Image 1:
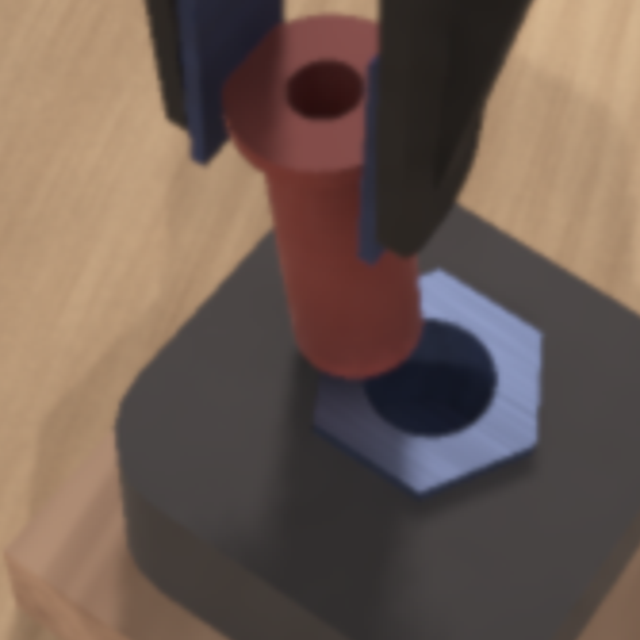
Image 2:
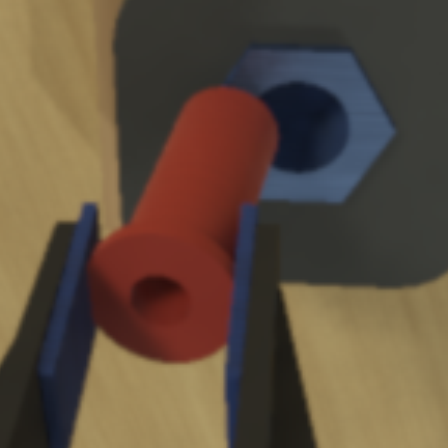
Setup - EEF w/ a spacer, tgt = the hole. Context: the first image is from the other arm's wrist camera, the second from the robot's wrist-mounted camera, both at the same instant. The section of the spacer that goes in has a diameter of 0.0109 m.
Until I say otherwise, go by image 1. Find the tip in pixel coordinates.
[358, 321]

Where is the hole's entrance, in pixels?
[430, 377]

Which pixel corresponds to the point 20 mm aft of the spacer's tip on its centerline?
[337, 178]

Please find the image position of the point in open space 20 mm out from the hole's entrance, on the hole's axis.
[450, 249]

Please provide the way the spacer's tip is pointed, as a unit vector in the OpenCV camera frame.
[0.01, 0.61, 0.79]

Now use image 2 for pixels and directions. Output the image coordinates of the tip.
[228, 132]

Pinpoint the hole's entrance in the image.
[297, 128]

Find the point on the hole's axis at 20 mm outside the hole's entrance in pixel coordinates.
[291, 227]

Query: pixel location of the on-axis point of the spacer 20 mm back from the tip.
[186, 235]

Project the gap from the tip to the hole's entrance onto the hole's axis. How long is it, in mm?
2 mm

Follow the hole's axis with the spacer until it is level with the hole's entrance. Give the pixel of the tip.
[229, 125]

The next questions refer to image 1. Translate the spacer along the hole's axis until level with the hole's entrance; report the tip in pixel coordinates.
[357, 330]

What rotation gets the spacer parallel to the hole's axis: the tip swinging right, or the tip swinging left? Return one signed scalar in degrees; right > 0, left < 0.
-7

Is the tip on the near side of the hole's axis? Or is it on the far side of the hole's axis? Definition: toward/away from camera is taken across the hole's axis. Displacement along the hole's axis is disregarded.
far side

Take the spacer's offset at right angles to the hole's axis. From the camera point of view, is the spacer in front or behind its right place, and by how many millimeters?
Behind, 4 mm

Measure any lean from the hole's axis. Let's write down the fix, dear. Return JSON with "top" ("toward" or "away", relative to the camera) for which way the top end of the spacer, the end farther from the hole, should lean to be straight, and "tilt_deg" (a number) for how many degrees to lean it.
{"top": "toward", "tilt_deg": 2}

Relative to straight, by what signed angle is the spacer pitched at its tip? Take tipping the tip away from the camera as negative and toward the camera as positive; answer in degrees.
+2°

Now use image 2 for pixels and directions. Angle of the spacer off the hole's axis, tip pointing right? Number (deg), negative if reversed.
7

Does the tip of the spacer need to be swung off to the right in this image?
No.

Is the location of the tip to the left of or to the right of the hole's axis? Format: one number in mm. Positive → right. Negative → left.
-7
